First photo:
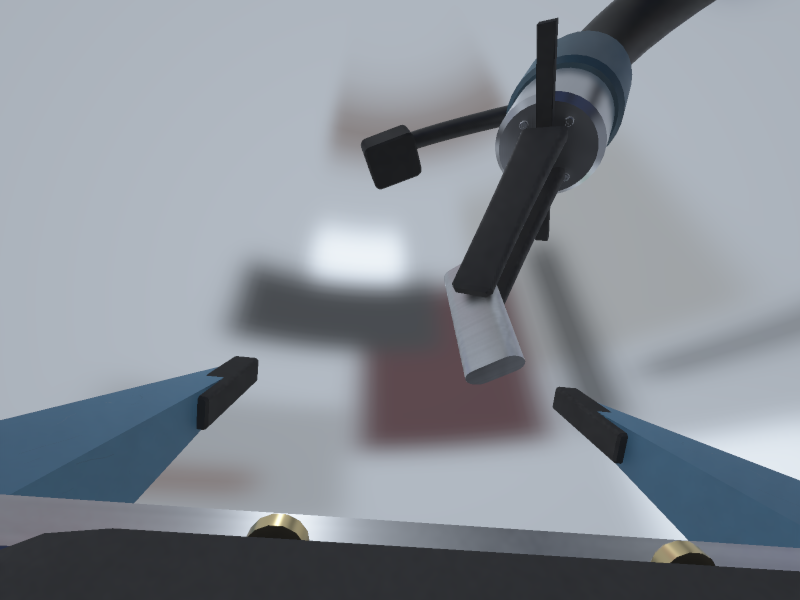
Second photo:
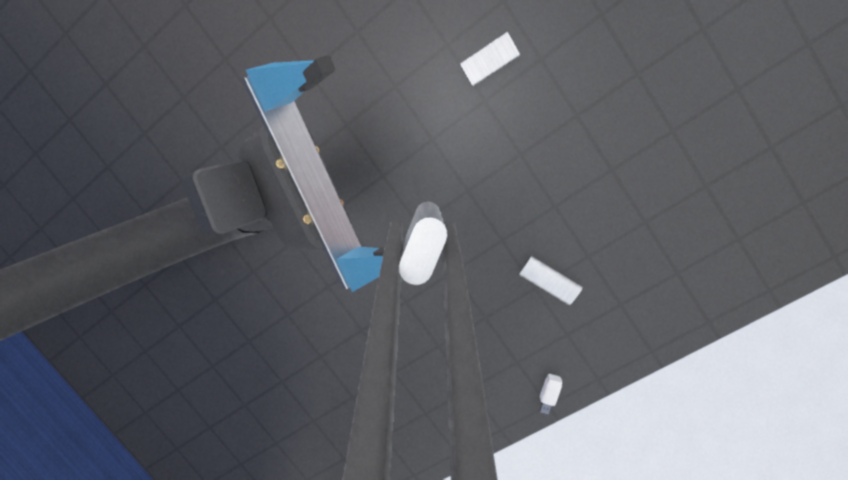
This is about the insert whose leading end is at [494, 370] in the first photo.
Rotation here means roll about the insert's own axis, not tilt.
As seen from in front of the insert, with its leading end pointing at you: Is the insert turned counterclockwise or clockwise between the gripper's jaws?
Counterclockwise
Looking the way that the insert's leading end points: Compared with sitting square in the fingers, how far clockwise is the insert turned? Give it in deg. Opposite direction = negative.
21
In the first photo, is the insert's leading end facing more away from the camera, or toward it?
Toward
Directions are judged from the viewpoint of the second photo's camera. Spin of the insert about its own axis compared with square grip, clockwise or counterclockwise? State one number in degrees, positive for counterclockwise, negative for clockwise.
-21
